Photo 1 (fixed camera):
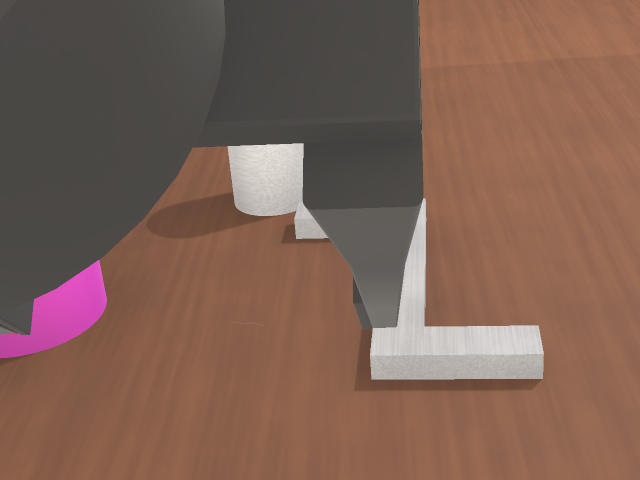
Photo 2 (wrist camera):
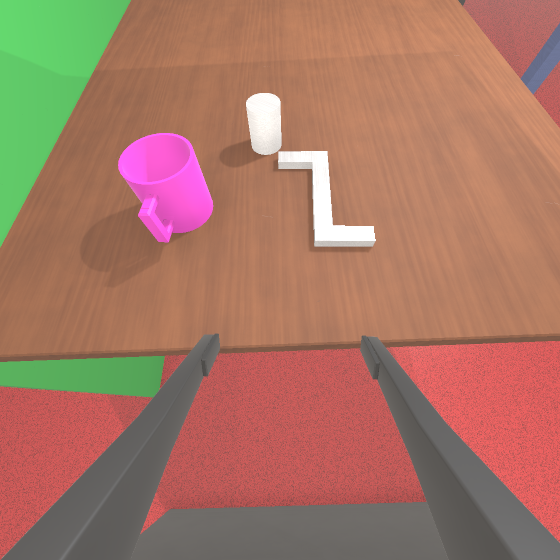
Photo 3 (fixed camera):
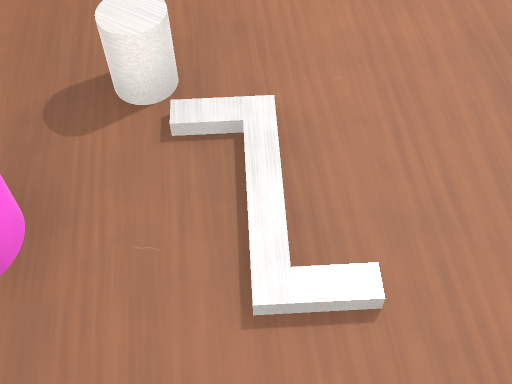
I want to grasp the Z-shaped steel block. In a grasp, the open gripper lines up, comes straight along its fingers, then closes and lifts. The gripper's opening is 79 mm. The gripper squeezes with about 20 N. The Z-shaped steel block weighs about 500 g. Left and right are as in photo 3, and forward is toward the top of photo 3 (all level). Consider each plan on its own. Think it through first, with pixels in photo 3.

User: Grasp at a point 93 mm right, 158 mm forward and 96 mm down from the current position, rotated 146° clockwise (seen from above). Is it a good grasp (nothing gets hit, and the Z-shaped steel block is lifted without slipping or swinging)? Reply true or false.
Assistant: Open fingertips: [335, 313] and [444, 231]
Their height above the table: 22 mm
Way in: clear.
Between the pads: nothing. They close 9 mm to the side of it.
Answer: false

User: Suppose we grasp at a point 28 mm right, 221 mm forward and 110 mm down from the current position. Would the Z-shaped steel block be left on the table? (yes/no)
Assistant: Open fingertips: [199, 194] and [331, 186]
Their height above the table: 8 mm
Way in: clear.
The fingers overlap it by 10 mm from their tips.
Width at the pads: 21 mm
Once gripped, the pads press on it head-on.
Weight: about 500 g
Center of mass: [264, 192]
The pads can hold that.
Answer: no

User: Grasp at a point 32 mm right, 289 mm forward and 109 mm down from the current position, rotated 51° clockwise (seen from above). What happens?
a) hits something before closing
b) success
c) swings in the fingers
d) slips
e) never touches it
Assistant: Open fingertips: [231, 76] and [312, 139]
Their height above the table: 9 mm
Way in: clear.
The fingers overlap it by 8 mm from their tips.
They meet a corner or a slope.
That's too steep for friction to hold.
Answer: d

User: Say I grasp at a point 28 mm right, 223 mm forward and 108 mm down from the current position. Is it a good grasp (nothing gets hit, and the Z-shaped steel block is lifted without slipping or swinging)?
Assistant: Open fingertips: [198, 189] and [330, 181]
Their height above the table: 10 mm
Way in: clear.
The fingers overlap it by 7 mm from their tips.
Width at the pads: 21 mm
Once gripped, the pads press on it head-on.
Weight: about 500 g
Center of mass: [264, 192]
The pads can hold that.
Answer: Yes.

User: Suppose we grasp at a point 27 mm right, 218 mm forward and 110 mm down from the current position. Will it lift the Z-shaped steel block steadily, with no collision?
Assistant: Open fingertips: [198, 197] and [330, 189]
Their height above the table: 8 mm
Way in: clear.
The fingers overlap it by 10 mm from their tips.
Width at the pads: 21 mm
Once gripped, the pads press on it head-on.
Weight: about 500 g
Center of mass: [264, 192]
The pads can hold that.
Answer: Yes.

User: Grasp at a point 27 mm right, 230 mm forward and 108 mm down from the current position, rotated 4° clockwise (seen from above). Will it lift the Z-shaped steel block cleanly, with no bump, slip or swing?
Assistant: Open fingertips: [198, 176] and [329, 175]
Their height above the table: 10 mm
Way in: clear.
The fingers overlap it by 7 mm from their tips.
Width at the pads: 21 mm
Once gripped, the pads press on it about 5° from head-on.
Weight: about 500 g
Center of mass: [264, 192]
The pads can hold that.
Answer: Yes
